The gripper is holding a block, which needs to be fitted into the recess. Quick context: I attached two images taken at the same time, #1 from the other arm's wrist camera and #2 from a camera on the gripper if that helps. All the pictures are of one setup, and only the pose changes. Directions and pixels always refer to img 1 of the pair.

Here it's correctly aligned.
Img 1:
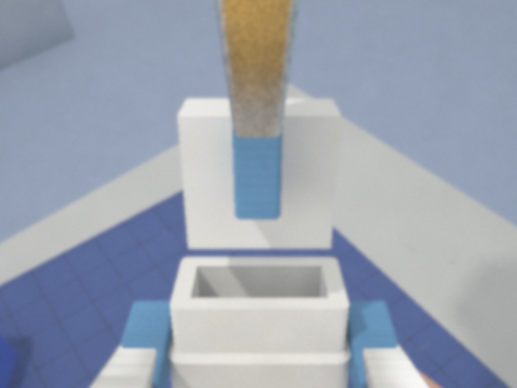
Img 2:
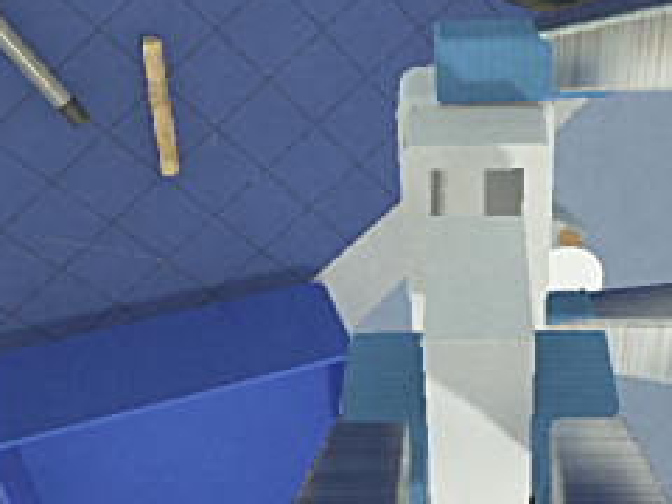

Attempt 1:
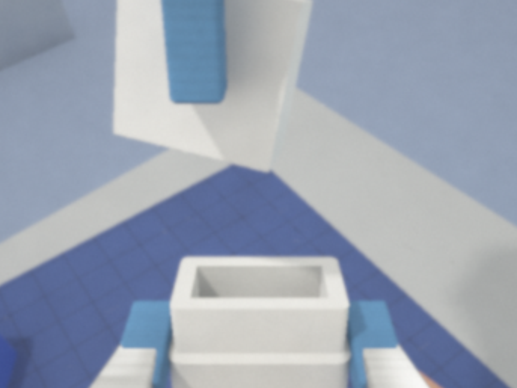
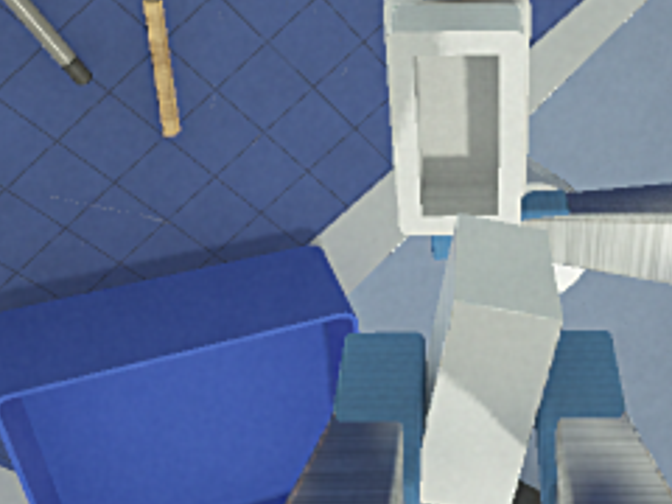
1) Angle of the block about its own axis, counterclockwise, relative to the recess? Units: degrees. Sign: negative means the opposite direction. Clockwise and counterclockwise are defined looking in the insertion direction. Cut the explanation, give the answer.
-13
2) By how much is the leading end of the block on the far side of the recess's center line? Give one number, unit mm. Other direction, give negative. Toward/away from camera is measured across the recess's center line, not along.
-3
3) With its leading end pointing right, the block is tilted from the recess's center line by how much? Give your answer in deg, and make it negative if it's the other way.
-10
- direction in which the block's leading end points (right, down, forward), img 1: [-0.18, 0.84, 0.51]

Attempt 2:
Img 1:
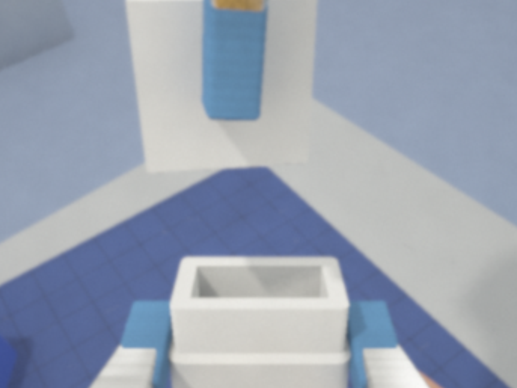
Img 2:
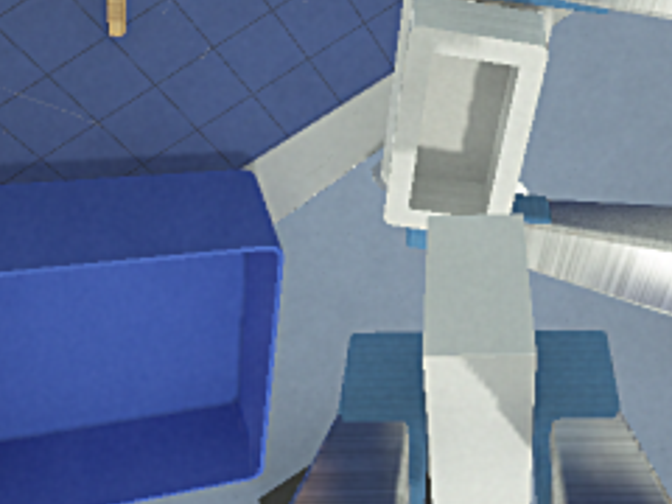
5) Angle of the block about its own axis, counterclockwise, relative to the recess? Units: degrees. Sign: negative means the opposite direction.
10
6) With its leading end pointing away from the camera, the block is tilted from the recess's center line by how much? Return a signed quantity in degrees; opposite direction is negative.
1
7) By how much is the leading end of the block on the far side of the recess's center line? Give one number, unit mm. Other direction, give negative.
-3
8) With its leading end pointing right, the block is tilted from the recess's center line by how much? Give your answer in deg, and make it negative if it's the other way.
0
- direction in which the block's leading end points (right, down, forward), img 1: [0.00, 0.84, 0.54]

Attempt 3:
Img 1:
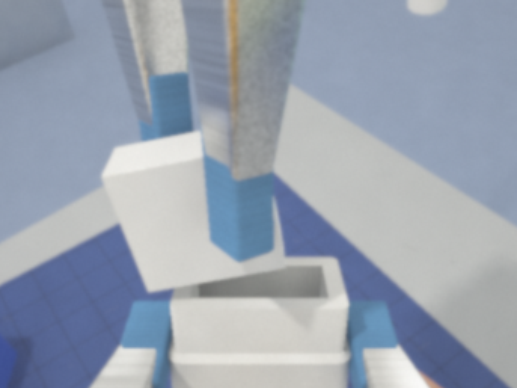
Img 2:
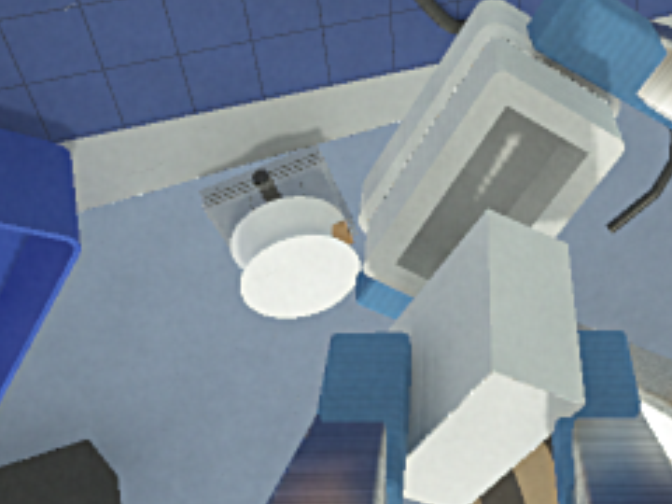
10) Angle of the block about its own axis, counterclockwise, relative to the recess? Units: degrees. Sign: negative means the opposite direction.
2
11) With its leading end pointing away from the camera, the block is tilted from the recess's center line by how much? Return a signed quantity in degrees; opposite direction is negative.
5
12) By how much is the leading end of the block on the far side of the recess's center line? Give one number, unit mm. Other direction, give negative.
-2
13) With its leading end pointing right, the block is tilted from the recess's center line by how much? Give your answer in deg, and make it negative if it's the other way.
11
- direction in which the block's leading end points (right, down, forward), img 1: [0.19, 0.79, 0.59]

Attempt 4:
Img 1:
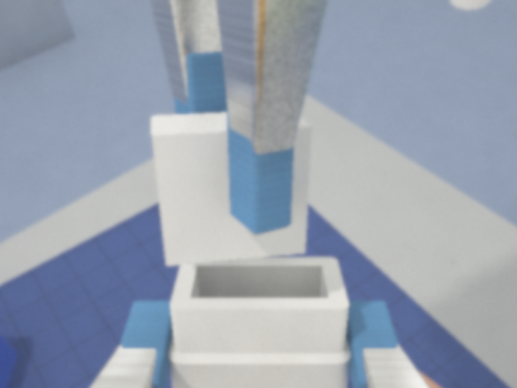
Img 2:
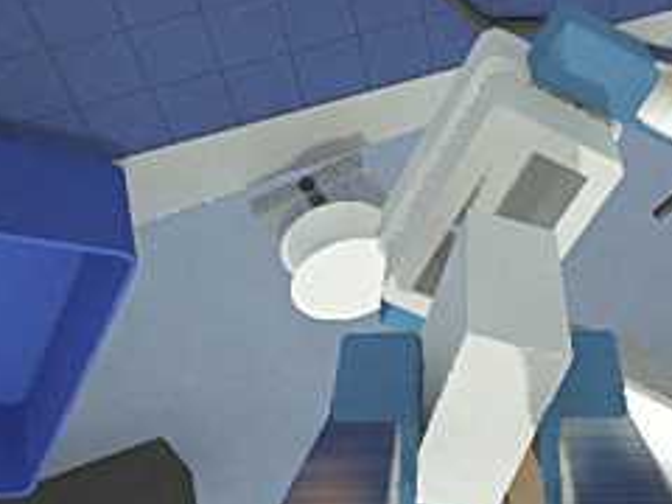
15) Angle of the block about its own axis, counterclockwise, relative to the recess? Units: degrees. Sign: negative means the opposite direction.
10
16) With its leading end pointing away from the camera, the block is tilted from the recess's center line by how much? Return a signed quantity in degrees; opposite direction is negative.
0
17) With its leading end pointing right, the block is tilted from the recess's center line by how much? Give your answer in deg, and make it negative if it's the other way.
0
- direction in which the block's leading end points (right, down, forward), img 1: [0.00, 0.85, 0.52]
